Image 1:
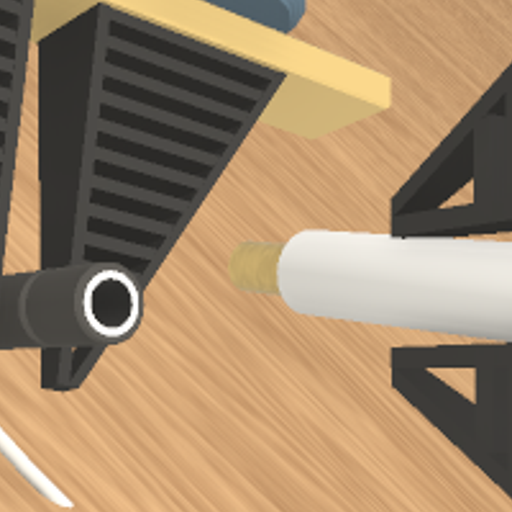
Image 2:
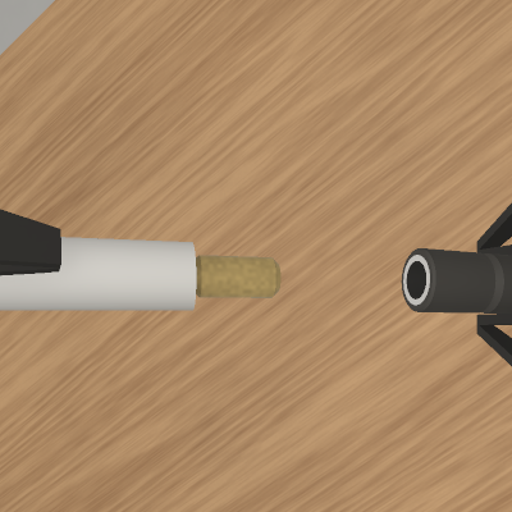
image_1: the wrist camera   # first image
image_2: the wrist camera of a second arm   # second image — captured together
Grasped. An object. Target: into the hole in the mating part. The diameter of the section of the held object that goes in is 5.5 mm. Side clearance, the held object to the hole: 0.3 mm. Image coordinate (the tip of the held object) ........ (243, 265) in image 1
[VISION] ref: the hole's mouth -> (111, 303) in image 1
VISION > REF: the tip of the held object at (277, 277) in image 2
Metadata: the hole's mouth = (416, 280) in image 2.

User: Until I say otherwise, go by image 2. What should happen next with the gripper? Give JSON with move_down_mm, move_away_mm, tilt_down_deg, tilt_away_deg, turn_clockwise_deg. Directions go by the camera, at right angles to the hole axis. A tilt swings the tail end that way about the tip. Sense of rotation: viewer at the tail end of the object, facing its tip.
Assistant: {"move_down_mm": -0.6, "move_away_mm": 3.3, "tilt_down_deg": -2, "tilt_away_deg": -7, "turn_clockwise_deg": 0}
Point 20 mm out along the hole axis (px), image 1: (210, 295)
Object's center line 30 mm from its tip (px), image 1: (443, 285)
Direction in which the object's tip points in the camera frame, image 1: [-0.64, -0.11, 0.76]
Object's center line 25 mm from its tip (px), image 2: (69, 273)
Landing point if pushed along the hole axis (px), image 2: (427, 284)
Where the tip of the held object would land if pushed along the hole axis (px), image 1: (120, 279)
